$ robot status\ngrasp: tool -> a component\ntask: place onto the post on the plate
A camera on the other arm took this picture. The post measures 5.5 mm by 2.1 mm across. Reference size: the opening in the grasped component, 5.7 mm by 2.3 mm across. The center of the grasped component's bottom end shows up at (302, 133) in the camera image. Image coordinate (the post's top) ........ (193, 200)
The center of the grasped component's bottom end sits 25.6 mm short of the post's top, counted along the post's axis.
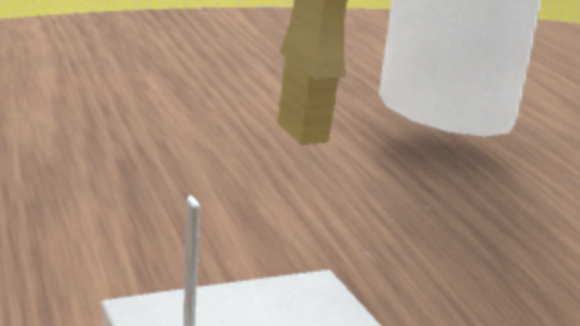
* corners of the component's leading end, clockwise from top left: (275, 123), (304, 120), (329, 142), (300, 146)
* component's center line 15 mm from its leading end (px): (311, 65)
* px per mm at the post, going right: 4.2
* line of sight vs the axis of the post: 65.7 degrees
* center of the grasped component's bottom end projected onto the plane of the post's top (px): (293, 243)
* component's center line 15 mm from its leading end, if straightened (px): (307, 63)

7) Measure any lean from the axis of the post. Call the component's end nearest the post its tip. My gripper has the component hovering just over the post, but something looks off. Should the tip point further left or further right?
Further right.

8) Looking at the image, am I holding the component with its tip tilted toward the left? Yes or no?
Yes

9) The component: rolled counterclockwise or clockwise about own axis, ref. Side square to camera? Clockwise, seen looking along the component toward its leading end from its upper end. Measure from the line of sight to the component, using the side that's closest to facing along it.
counterclockwise

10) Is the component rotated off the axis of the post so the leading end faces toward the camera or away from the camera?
away

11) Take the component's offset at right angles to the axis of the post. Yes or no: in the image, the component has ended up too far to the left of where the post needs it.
No

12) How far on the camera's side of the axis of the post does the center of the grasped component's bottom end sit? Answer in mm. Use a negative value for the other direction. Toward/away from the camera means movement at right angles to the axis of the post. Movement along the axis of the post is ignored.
19

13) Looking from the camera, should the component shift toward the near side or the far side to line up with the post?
Far side
